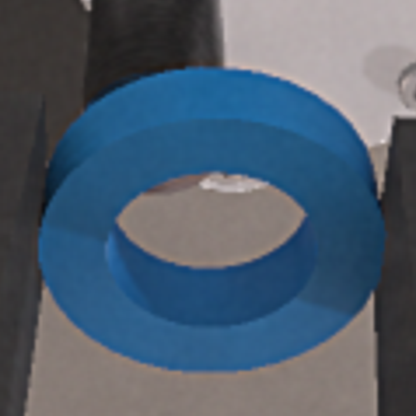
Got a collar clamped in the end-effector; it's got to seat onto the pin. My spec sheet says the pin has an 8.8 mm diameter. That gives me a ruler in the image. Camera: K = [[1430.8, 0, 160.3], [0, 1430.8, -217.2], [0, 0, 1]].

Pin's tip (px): [155, 134]
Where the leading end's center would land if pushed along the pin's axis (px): [209, 186]
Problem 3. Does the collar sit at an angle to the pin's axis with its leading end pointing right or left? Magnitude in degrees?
0°
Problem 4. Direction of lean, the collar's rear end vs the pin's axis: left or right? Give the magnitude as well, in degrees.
0°
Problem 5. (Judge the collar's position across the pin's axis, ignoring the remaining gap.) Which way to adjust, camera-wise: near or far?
Near.
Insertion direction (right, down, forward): [0.00, -0.41, 0.91]
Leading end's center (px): [209, 194]
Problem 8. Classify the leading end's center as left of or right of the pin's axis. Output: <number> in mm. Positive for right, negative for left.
3
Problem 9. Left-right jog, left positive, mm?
3 mm
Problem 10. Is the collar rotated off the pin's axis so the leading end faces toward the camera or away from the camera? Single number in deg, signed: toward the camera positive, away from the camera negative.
4
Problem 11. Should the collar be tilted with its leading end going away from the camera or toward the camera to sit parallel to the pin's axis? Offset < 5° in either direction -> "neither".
neither
